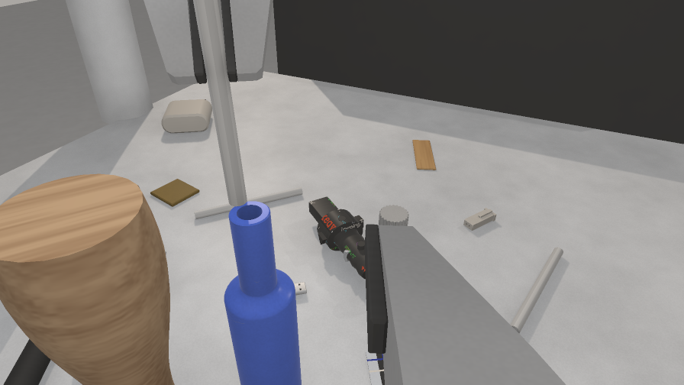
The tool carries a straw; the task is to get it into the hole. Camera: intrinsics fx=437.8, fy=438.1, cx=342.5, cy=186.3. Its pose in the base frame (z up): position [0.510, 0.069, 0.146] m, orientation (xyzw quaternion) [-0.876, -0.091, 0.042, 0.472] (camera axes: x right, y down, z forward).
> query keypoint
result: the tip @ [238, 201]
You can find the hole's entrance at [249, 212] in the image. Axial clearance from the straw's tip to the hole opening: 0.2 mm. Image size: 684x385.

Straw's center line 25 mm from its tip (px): [226, 131]
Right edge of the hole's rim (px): [262, 210]
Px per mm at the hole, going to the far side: 1.9
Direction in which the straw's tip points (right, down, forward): [0.00, 0.83, 0.55]
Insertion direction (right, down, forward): [-0.01, 0.83, 0.55]
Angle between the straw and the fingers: 45°
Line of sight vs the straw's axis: 56°
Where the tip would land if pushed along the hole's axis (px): [238, 201]

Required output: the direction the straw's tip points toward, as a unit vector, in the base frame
[0.01, 0.00, -1.00]

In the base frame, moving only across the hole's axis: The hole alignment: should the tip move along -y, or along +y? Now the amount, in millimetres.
4.6 mm -y

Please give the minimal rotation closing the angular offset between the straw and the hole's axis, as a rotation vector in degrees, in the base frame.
[0, 1, 0]

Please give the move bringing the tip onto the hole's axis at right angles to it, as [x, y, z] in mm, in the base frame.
[5.7, -4.6, 0.0]

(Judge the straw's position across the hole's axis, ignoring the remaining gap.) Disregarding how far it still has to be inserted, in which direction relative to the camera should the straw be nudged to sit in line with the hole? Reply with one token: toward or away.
toward

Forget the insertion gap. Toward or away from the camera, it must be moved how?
Toward the camera

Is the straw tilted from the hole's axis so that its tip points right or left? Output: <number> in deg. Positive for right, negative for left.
1
